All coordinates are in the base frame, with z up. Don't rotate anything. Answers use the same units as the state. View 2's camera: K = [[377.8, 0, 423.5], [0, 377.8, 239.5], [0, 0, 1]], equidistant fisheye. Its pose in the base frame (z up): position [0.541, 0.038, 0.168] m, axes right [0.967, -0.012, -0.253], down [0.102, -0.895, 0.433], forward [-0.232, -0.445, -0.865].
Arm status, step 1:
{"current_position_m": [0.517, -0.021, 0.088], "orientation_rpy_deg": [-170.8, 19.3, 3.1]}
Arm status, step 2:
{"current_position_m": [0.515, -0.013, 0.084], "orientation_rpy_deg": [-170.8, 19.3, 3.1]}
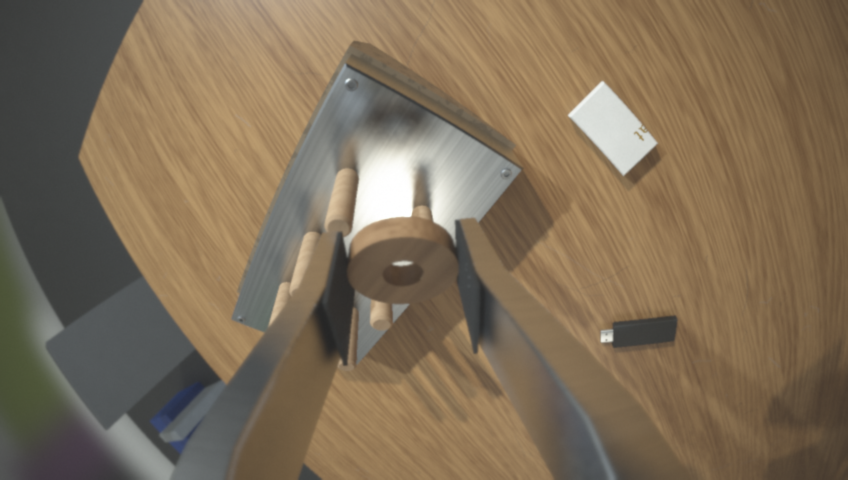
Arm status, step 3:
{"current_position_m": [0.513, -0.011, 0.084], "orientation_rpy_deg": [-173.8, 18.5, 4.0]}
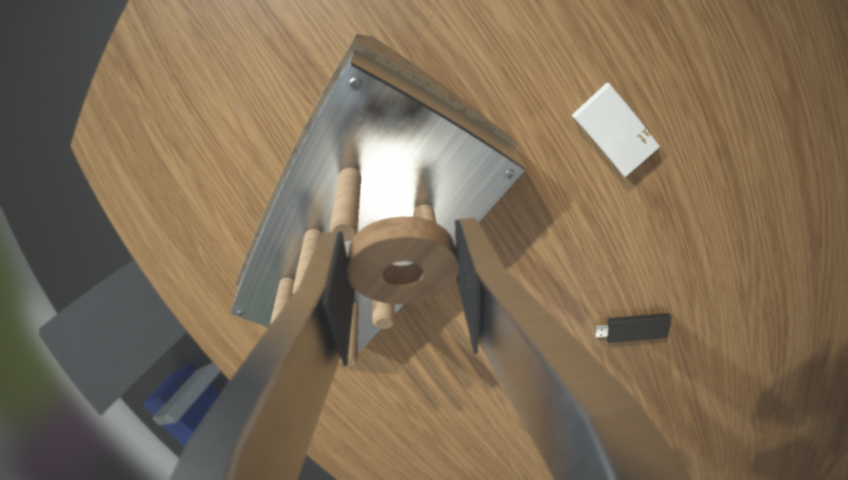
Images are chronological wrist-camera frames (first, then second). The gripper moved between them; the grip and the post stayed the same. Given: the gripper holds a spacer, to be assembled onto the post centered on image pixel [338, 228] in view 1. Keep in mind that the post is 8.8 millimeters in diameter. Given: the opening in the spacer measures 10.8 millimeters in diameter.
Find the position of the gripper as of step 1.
[0.517, -0.021, 0.088]
